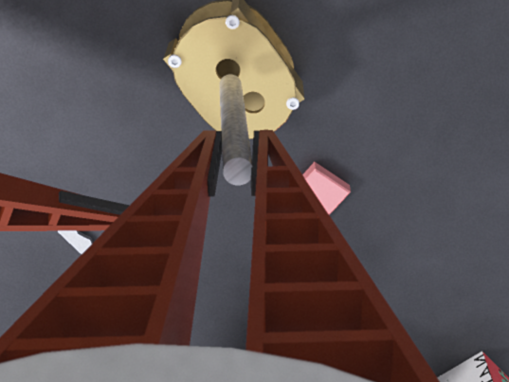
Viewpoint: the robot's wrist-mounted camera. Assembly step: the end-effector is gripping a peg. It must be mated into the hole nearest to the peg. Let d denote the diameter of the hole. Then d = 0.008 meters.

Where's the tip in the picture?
(230, 85)
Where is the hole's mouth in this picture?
(228, 70)
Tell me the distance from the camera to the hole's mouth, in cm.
22.7 cm
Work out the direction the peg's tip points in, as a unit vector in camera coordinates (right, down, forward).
[-0.13, -0.44, 0.89]
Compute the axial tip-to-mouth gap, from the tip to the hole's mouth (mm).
9.3 mm
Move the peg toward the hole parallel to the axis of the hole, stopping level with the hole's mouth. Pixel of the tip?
(231, 73)
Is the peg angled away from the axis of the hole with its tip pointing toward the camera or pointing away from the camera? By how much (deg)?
away, 6 deg
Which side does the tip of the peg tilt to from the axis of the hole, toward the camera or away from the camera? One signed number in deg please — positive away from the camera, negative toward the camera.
6
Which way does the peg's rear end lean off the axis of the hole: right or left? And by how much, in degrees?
right, 3 deg
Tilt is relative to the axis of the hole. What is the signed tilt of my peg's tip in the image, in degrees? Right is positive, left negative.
-3°
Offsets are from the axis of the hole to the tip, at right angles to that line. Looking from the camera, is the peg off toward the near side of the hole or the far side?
Far side
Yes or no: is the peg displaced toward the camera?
No
